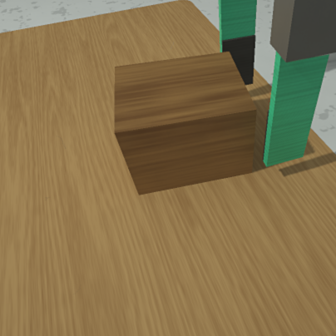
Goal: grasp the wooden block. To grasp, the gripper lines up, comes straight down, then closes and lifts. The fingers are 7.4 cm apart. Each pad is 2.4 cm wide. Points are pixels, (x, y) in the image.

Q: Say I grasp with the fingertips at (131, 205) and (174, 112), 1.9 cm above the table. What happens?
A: A finger hits the wooden block on the way in.
